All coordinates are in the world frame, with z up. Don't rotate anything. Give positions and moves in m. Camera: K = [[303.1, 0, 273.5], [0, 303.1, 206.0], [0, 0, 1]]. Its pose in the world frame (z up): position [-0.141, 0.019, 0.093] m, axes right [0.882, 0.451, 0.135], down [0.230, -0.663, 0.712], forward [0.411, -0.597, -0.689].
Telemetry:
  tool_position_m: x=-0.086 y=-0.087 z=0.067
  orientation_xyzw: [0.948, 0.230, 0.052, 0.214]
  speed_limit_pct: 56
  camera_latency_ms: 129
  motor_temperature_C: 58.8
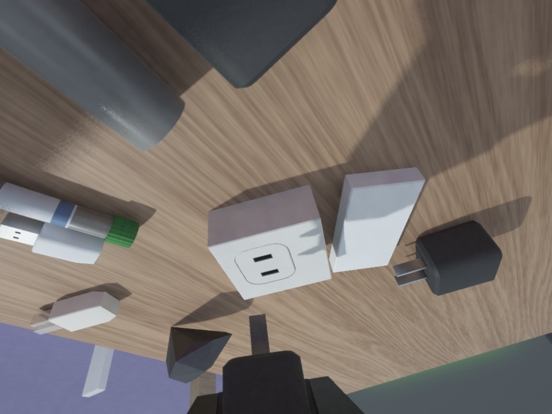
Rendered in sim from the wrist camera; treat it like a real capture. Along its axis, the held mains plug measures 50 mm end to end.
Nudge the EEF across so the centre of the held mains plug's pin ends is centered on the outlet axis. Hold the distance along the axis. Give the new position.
x=-0.081 y=-0.082 z=0.067

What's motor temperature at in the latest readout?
58.8 C

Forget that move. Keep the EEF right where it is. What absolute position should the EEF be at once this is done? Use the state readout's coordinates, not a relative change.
x=-0.086 y=-0.087 z=0.067
